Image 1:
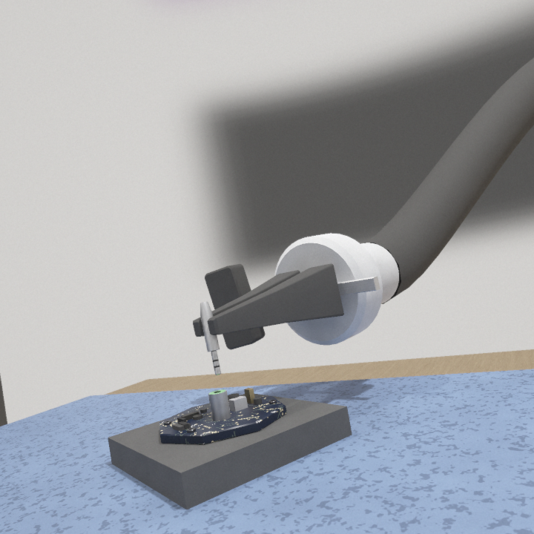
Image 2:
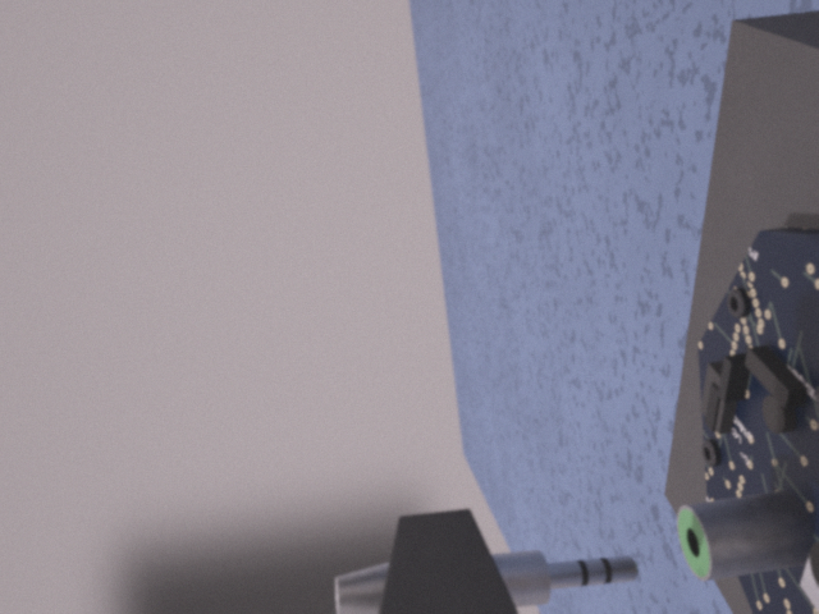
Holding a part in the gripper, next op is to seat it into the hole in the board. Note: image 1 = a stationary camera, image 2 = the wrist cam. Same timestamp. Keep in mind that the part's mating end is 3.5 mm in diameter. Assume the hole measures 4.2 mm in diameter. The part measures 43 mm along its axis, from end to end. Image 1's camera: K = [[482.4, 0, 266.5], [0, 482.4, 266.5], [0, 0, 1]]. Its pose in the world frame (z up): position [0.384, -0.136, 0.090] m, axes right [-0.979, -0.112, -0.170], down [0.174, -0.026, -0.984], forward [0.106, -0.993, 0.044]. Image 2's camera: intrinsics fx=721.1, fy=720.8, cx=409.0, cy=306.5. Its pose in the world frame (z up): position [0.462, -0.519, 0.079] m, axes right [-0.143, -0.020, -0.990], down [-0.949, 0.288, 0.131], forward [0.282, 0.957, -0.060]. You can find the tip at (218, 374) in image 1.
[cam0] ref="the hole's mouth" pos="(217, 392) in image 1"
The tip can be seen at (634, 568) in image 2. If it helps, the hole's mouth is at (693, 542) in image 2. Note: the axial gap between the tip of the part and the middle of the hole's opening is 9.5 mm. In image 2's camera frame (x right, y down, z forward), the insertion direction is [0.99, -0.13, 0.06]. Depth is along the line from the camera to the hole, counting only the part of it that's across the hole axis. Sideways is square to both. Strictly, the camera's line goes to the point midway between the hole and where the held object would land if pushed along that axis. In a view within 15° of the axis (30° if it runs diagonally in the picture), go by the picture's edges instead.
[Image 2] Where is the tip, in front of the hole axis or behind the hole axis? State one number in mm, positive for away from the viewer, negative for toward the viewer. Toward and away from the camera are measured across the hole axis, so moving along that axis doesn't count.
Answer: 0
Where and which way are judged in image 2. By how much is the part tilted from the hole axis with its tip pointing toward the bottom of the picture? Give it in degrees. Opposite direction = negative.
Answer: 3
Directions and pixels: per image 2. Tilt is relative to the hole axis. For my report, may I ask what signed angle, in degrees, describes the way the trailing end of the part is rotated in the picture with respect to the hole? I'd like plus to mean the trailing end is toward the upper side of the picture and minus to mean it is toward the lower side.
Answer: +3°
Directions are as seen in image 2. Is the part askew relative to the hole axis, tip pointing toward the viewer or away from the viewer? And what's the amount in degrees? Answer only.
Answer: away, 9 degrees
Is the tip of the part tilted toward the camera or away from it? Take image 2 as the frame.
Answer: away
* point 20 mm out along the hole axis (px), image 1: (211, 357)
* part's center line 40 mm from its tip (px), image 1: (204, 306)
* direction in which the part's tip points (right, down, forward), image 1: [0.22, 0.96, -0.19]
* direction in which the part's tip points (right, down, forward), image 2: [0.98, -0.02, 0.18]
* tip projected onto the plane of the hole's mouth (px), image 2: (698, 558)
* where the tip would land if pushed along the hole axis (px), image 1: (221, 391)
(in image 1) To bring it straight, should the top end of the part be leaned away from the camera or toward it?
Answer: Lean it 9 degrees toward the camera.
